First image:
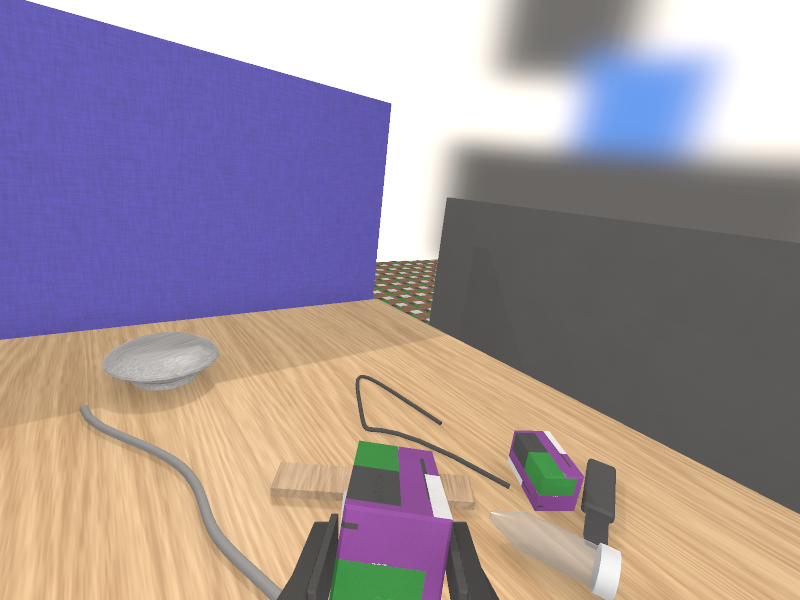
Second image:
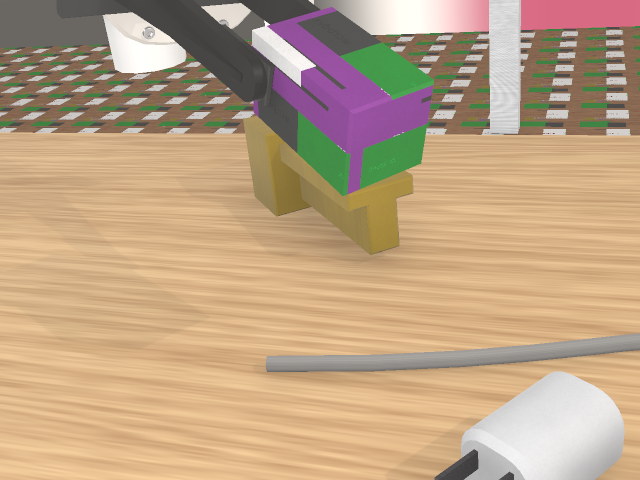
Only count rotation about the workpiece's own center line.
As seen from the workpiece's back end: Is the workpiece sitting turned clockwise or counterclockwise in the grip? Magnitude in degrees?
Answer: 9° clockwise
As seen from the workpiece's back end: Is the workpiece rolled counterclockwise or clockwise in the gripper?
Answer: clockwise
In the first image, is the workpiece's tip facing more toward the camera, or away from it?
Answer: away
